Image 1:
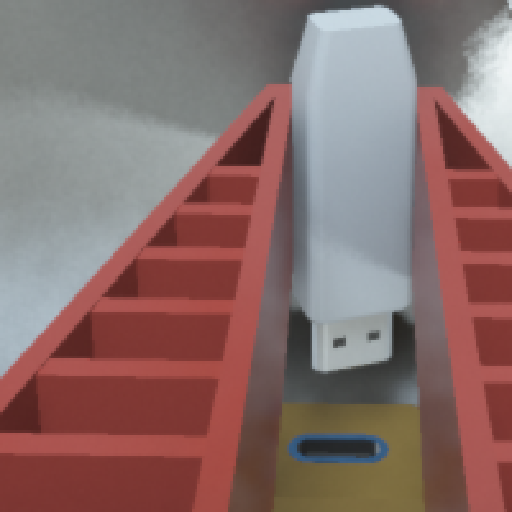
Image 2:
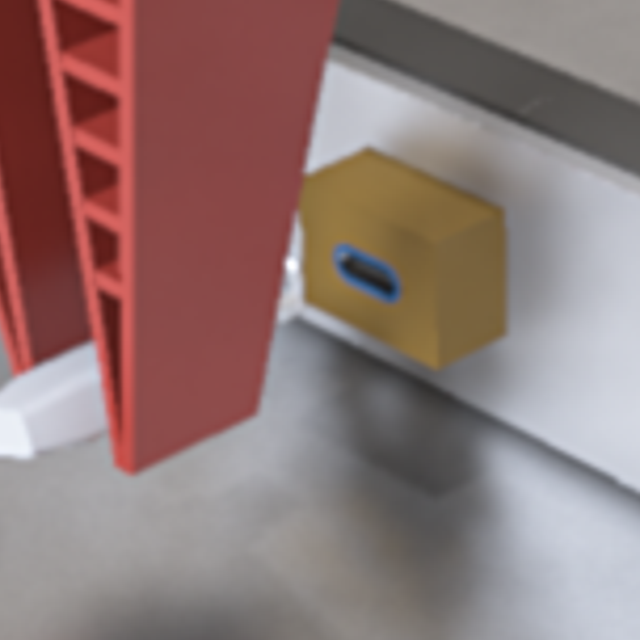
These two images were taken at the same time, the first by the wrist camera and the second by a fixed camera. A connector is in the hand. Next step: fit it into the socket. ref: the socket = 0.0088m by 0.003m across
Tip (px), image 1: (351, 361)
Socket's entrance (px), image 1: (338, 448)
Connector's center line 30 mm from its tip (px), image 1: (354, 86)
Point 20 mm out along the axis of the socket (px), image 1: (339, 280)
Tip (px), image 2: (281, 301)
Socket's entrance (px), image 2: (367, 273)
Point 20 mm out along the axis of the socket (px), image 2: (224, 340)
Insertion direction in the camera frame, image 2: [0.74, -0.37, 0.57]
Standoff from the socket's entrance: 1.11 cm
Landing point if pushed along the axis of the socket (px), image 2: (358, 265)
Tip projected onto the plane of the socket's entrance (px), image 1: (350, 451)
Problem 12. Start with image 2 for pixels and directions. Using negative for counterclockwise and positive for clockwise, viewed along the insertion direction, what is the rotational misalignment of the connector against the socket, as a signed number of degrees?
-19.7°
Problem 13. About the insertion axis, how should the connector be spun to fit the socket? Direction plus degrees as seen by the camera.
CW 19.7°
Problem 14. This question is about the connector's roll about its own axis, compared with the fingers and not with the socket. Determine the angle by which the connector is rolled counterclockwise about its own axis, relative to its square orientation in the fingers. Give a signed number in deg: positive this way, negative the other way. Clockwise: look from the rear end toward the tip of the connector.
19.7
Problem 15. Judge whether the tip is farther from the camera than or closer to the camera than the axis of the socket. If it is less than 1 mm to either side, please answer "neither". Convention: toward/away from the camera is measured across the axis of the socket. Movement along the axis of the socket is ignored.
neither
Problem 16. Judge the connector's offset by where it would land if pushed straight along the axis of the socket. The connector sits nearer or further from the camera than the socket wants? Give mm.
Further, 0.7 mm.
